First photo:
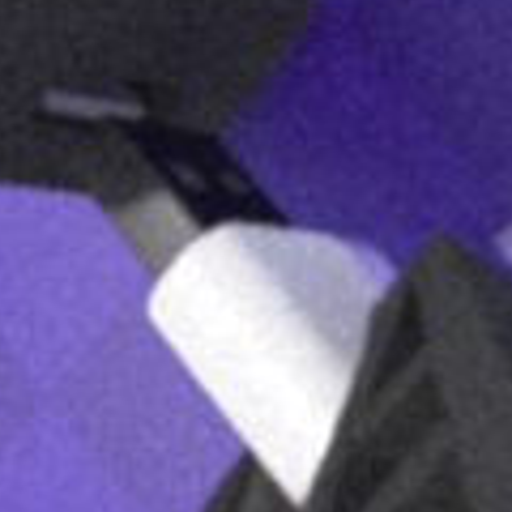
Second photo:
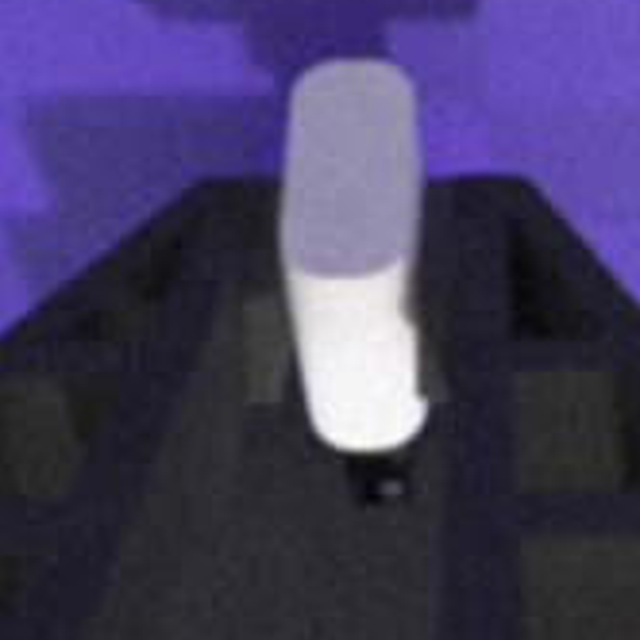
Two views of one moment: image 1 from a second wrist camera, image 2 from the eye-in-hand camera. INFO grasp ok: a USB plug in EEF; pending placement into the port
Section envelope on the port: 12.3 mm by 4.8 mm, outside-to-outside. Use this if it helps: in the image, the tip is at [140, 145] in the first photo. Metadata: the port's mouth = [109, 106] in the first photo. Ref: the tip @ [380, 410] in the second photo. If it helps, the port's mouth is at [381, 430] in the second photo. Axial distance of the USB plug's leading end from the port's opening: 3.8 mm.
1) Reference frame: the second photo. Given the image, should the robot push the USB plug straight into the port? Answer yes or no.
Yes. It's lined up and straight, so push it straight in.
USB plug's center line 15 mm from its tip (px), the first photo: [272, 306]
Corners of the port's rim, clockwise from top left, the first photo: [70, 66], [187, 92], [145, 143], [25, 122]
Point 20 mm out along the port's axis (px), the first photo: [284, 319]
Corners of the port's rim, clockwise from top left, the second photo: [354, 359], [413, 358], [410, 506], [348, 507]
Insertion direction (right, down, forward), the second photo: [-0.01, 0.64, 0.77]
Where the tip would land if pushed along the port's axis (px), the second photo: [382, 430]
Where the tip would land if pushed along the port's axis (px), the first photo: [109, 107]
